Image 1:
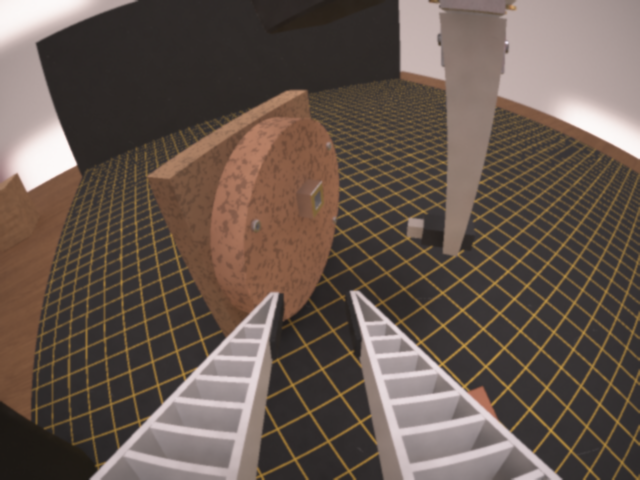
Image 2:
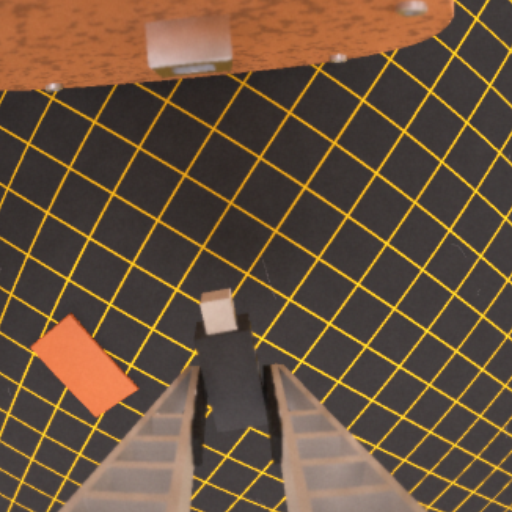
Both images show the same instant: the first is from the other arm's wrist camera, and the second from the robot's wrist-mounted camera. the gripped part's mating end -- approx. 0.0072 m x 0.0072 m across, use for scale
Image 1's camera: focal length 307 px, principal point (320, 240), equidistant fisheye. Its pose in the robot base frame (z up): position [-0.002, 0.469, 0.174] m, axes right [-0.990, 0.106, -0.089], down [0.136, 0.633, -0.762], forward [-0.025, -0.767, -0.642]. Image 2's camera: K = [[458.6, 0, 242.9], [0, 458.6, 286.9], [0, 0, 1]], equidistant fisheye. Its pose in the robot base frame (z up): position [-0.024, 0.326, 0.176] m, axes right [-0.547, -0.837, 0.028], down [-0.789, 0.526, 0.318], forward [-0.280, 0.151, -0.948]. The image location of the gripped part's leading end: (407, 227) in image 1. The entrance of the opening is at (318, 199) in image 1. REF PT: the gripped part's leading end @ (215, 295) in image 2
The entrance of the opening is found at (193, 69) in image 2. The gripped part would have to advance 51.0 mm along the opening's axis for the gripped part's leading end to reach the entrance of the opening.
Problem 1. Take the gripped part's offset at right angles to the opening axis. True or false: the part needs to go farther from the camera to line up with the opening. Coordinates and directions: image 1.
False

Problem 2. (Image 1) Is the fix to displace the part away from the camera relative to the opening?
No

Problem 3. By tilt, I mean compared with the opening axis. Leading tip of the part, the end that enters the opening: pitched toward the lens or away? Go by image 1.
Toward the lens

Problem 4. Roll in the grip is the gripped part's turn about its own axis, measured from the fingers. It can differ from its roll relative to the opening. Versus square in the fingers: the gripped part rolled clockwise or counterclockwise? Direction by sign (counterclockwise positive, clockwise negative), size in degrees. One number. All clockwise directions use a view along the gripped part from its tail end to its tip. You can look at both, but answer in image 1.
0

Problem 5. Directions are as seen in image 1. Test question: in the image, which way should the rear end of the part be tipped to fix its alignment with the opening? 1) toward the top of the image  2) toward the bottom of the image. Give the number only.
2

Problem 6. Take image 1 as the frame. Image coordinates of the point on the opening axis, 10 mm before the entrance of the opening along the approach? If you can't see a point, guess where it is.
(334, 202)

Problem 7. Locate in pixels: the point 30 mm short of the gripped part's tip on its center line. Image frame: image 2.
(238, 400)

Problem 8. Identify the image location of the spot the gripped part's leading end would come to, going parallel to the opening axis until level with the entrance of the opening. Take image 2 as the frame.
(195, 74)

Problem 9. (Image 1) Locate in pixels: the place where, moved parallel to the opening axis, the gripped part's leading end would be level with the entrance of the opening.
(319, 211)

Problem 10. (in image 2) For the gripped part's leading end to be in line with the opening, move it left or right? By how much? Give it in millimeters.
0 mm

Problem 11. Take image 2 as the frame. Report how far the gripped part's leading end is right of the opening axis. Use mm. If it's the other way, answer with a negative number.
0
